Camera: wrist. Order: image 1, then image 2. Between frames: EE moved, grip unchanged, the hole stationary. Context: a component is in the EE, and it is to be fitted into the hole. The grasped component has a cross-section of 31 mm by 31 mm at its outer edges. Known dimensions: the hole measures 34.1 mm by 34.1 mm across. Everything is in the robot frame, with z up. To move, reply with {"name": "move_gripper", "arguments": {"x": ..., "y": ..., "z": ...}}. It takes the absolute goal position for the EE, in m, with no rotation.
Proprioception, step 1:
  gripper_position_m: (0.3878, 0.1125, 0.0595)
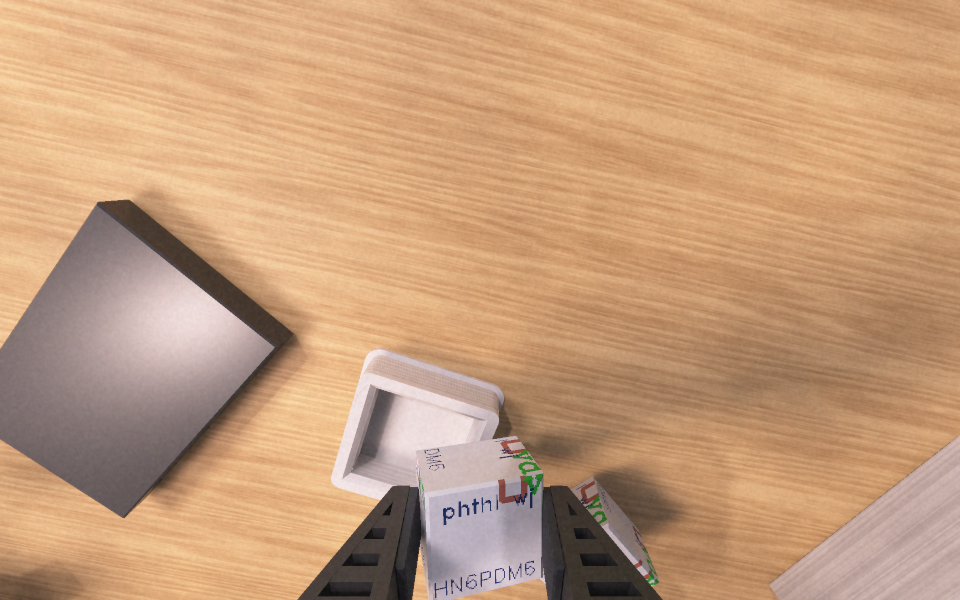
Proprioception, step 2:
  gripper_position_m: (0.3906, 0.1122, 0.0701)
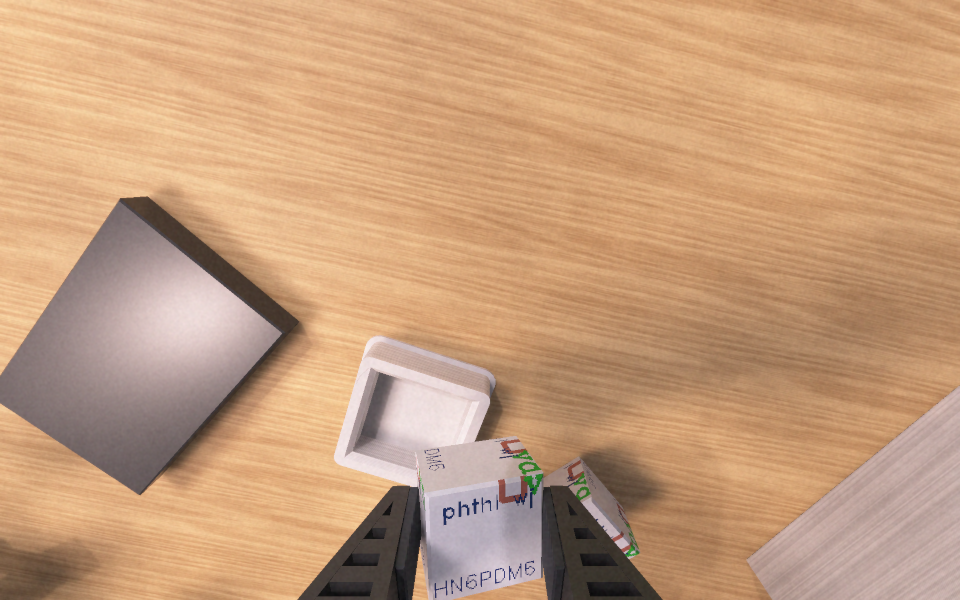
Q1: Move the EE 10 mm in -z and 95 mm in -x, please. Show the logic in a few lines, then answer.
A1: Now at (0.3906, 0.1122, 0.0701)
Move by (-0.0950, 0.0000, -0.0100)
x: 0.3906 - 0.0950 = 0.2956
y: 0.1122 + 0.0000 = 0.1122
z: 0.0701 - 0.0100 = 0.0601
Final answer: {"name": "move_gripper", "arguments": {"x": 0.2956, "y": 0.1122, "z": 0.0601}}
